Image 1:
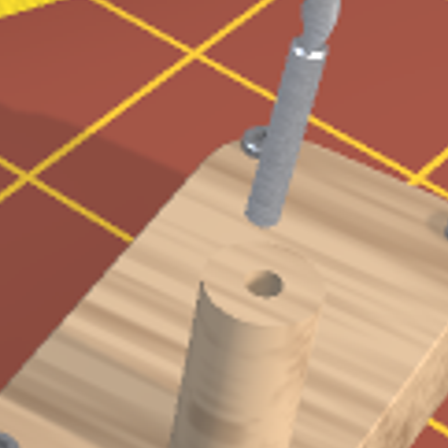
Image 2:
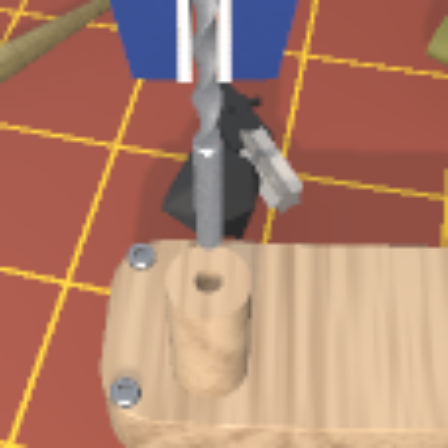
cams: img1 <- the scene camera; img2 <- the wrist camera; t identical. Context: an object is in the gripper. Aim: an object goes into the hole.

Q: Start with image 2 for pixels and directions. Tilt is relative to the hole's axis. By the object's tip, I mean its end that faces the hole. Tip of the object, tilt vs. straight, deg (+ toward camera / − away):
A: -3°
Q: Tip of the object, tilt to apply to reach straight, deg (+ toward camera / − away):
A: 3°
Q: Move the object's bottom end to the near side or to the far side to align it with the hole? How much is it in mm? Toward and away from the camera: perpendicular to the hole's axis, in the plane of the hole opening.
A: near side, 1.9 mm
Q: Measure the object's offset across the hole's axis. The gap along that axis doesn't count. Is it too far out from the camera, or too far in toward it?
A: Too far out from the camera, 1.9 mm.
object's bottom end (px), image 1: (261, 217)
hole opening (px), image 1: (263, 283)
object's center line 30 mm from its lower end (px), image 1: (317, 18)
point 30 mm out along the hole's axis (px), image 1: (306, 86)
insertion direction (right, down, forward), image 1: [-0.03, 0.72, 0.69]
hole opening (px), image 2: (208, 280)
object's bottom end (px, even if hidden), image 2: (209, 239)
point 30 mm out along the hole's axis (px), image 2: (207, 169)
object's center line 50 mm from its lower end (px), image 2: (204, 21)
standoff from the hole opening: 9.4 mm
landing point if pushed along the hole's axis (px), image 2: (209, 271)
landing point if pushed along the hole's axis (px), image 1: (249, 276)
